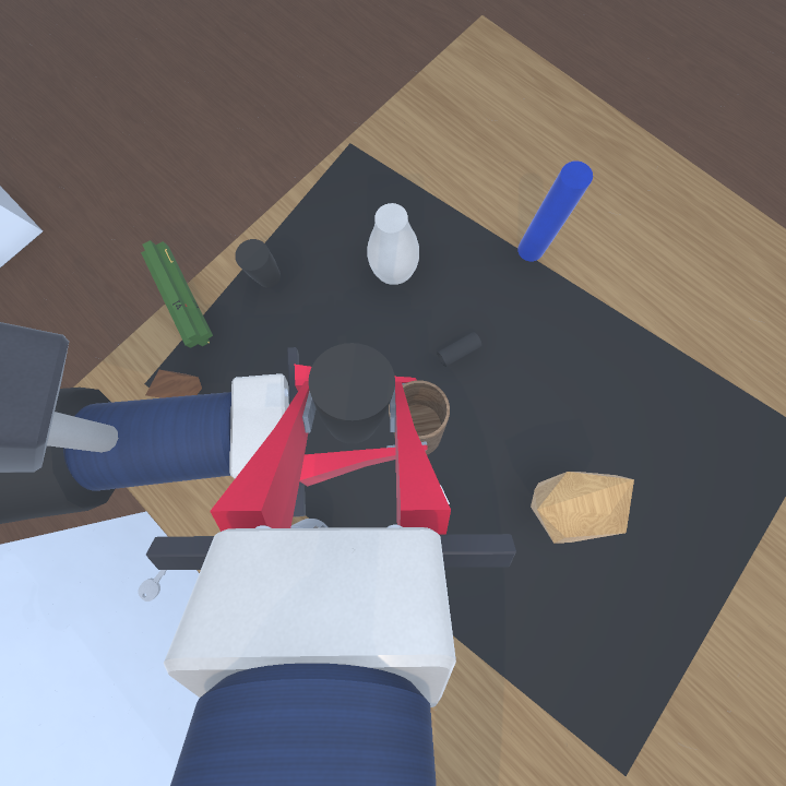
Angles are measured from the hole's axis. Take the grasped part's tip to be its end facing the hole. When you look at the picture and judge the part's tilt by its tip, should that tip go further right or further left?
The tip should go further right.

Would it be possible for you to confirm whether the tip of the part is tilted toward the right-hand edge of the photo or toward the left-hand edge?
It is tilted toward the left-hand edge.

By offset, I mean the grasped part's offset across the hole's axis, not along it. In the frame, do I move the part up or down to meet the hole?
up

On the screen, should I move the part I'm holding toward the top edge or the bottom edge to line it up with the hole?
top

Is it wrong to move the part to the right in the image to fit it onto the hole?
No

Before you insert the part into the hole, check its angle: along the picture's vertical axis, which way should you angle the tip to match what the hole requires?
Up

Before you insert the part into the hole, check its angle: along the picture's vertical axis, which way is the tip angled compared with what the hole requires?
Down
